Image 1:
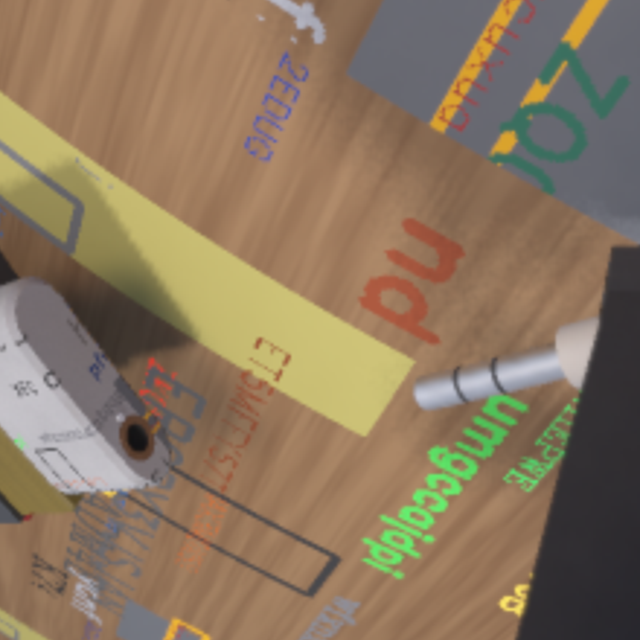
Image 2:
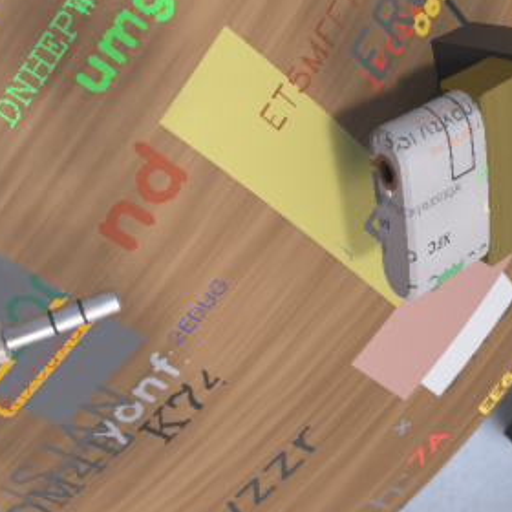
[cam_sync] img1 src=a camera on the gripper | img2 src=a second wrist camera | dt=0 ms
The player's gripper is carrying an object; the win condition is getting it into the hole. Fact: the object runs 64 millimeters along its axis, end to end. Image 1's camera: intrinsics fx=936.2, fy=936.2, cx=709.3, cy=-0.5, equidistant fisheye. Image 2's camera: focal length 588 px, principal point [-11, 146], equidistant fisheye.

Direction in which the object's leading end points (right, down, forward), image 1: [-0.92, 0.35, 0.15]
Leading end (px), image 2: [119, 297]
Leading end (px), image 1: [420, 394]
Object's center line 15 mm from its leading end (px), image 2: [61, 319]
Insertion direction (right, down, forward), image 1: [-0.93, 0.34, 0.14]
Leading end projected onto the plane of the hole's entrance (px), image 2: [391, 175]
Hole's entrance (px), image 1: [137, 438]

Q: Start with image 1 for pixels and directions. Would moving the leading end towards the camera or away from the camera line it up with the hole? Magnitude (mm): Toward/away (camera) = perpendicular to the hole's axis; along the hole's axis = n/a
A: 2.1 mm away
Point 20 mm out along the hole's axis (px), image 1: [195, 429]
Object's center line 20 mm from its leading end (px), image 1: [518, 370]
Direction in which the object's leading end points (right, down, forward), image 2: [0.92, -0.37, -0.09]
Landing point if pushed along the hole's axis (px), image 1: [132, 445]
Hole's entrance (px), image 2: [386, 172]
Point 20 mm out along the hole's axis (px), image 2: [327, 201]

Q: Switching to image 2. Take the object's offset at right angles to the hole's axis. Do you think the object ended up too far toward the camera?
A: Yes

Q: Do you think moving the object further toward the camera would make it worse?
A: Yes
